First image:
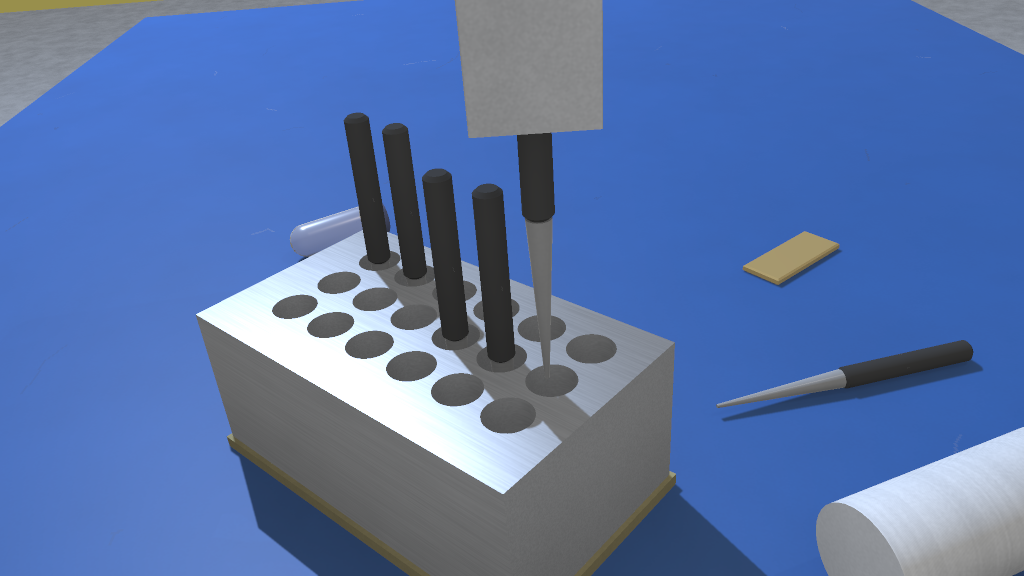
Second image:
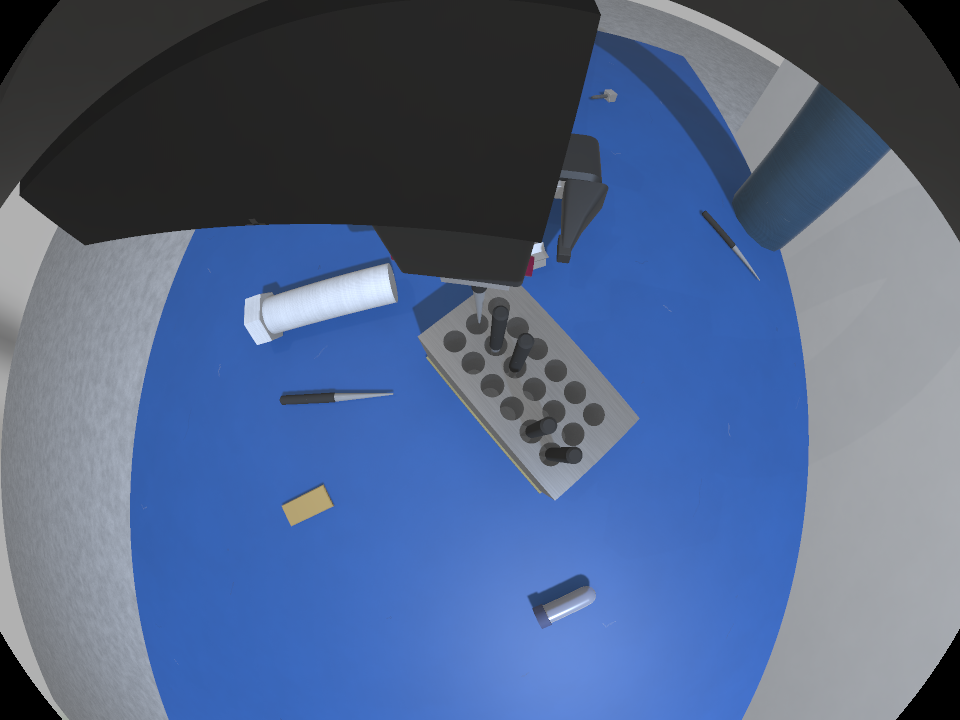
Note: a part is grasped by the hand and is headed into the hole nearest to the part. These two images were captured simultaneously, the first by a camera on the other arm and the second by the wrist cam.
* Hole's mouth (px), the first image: [551, 380]
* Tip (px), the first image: [547, 377]
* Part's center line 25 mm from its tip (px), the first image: [542, 281]
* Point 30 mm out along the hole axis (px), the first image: [545, 264]
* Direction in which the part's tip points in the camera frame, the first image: [0.06, 0.85, 0.52]
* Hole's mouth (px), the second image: [477, 323]
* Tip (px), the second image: [479, 322]
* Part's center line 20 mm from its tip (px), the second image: [479, 306]
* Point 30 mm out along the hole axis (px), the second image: [476, 299]
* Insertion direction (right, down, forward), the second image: [0.00, 0.26, 0.97]
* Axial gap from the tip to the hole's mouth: 1 mm
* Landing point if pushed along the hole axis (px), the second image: [479, 323]
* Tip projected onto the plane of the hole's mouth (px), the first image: [547, 381]
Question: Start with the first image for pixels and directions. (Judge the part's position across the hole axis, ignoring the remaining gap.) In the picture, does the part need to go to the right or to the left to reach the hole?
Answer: It needs to go to the right.
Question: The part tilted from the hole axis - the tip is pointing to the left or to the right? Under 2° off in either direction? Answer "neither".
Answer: neither
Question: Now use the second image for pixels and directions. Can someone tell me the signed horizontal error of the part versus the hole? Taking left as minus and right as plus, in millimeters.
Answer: +1 mm
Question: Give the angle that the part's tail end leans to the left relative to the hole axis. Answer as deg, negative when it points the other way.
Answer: 0
